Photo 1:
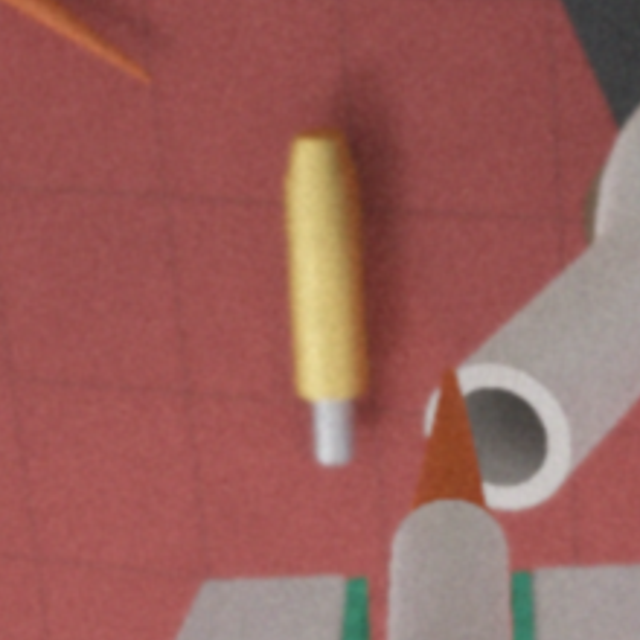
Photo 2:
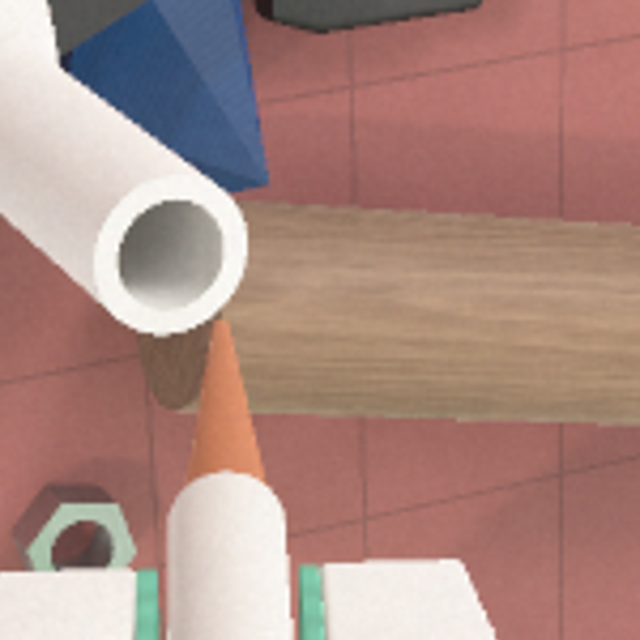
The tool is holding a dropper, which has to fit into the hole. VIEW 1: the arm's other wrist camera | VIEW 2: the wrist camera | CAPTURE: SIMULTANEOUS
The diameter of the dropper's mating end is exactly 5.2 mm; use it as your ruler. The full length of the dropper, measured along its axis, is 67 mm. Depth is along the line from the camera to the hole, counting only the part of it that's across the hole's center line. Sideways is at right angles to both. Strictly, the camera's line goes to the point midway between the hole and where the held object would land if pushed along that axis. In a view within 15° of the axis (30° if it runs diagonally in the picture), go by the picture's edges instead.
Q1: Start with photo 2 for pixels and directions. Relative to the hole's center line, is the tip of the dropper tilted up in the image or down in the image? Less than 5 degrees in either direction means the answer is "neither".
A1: neither
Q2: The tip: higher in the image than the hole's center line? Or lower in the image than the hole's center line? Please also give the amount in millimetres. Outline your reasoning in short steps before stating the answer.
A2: Tip at (220, 327), hole at (171, 255)
Gap along the axis ≈ 1.5 mm
Pushed straight in, it lands at (211, 319)
Its miss has a component of 69.6 px down in the image
Scale that way ≈ 15.05 px/mm
Offset = 69.6 / 15.05 = 4.6 mm
Answer: 4.6 mm lower
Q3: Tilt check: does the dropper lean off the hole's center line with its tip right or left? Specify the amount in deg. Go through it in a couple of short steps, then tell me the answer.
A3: Tip at (220, 327)
30 mm back along its center line: (226, 532)
If it were straight, that would be at (429, 502)
The difference has a component of 189.0 px left
At about 16.78 px/mm, that's 189.0 / 16.78 = 11.3 mm
Its back end leans asin(11.3 / 30) = 22° that way, so its tip points right
Answer: 22 degrees right
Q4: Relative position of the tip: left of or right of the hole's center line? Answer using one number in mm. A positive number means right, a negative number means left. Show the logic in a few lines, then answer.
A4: Tip at (220, 327), hole at (171, 255)
Gap along the axis ≈ 1.5 mm
Pushed straight in, it lands at (211, 319)
Its miss has a component of 40.1 px right
Scale that way ≈ 14.82 px/mm
Offset = 40.1 / 14.82 = 2.7 mm
Answer: 2.7
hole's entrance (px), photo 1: (497, 437)
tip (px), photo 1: (450, 375)
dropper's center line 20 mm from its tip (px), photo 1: (450, 490)
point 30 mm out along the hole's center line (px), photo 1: (308, 626)
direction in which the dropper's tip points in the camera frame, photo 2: [-0.02, -0.49, 0.87]
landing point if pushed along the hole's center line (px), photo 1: (459, 367)
